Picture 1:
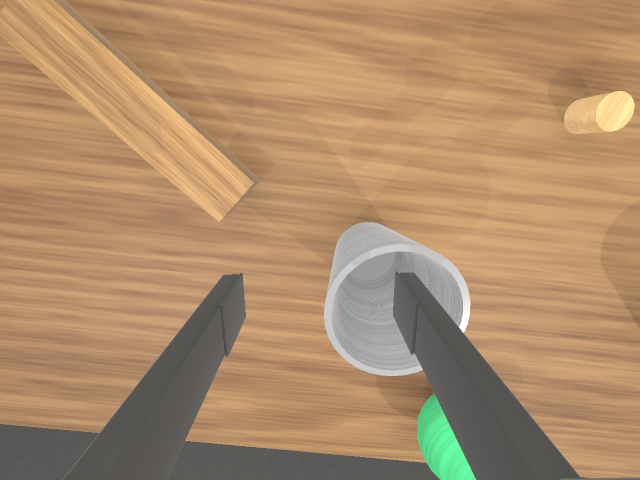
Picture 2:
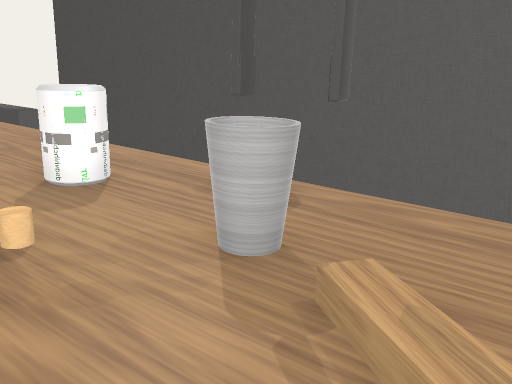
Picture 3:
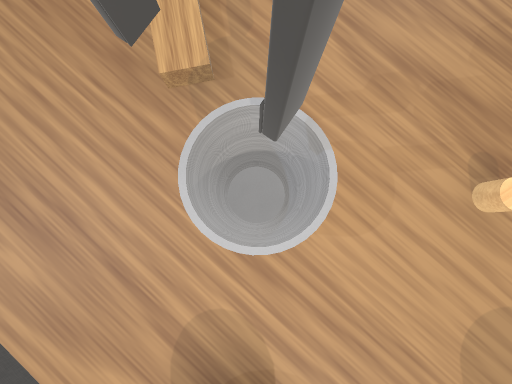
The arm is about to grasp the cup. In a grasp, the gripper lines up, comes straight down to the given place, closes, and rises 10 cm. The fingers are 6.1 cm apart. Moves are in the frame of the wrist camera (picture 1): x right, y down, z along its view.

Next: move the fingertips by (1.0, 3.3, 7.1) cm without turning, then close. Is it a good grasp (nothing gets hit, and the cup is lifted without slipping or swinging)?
No.
